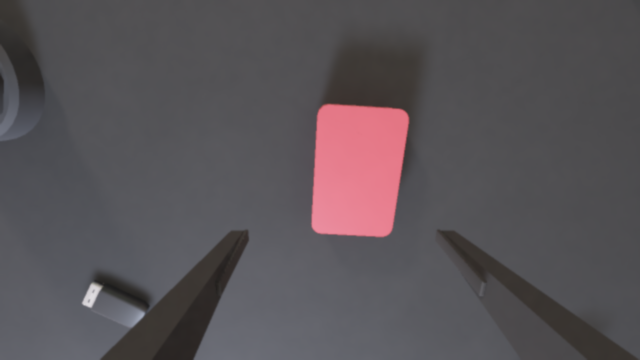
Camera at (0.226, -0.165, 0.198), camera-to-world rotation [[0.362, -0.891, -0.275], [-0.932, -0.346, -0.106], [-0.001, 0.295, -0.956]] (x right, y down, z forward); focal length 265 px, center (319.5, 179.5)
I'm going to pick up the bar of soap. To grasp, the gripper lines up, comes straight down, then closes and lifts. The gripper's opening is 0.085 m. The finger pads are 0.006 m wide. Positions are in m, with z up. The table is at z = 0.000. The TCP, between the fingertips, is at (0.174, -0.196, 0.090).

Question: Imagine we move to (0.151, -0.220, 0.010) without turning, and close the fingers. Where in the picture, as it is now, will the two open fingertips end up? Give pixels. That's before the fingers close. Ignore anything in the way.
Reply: (296, 217) and (405, 217)

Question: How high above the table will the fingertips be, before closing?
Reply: 0.010 m

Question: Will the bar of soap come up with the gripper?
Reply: Yes.
